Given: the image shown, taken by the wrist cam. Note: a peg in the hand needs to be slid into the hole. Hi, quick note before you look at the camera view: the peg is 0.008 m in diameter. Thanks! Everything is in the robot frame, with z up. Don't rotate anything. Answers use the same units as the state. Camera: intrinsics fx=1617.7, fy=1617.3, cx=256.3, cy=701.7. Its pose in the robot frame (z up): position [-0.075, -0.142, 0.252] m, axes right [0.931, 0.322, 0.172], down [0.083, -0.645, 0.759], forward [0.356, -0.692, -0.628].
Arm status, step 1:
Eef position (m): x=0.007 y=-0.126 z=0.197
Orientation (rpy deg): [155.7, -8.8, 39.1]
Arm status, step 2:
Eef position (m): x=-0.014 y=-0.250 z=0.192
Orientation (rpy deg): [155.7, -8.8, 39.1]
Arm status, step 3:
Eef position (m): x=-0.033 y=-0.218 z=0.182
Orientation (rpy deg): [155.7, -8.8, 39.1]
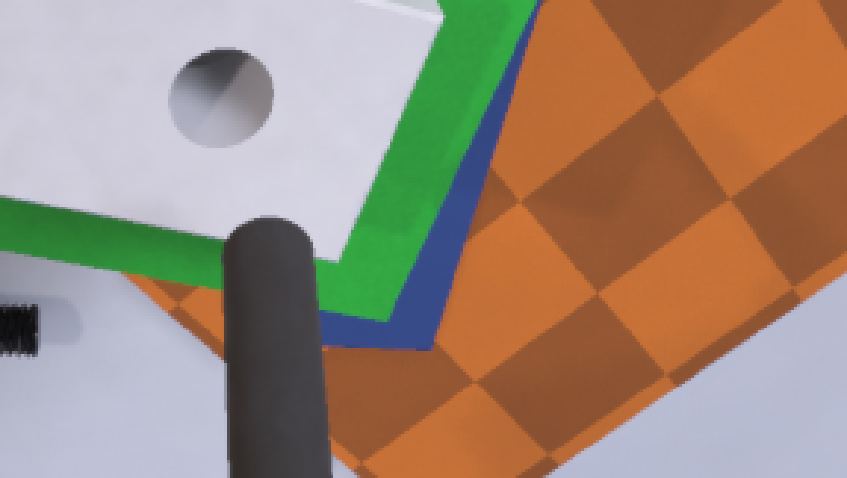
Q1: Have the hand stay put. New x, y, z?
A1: x=-0.033 y=-0.218 z=0.182

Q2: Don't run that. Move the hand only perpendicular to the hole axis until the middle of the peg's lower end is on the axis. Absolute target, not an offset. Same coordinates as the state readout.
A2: x=-0.034 y=-0.217 z=0.182

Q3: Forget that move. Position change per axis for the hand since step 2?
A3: x=-0.019 y=0.032 z=-0.010
